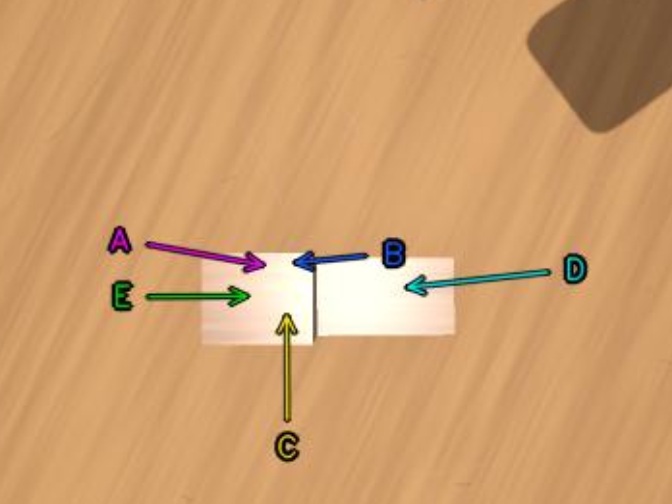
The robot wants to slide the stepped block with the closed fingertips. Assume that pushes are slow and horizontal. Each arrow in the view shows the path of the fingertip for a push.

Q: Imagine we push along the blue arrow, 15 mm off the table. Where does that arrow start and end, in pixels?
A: From (365, 255) to (296, 262)

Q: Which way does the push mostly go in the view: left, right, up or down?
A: left

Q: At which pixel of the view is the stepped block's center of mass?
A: (294, 297)

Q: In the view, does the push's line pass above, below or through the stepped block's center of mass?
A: Above it

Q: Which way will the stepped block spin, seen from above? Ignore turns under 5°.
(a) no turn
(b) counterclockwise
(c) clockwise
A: b
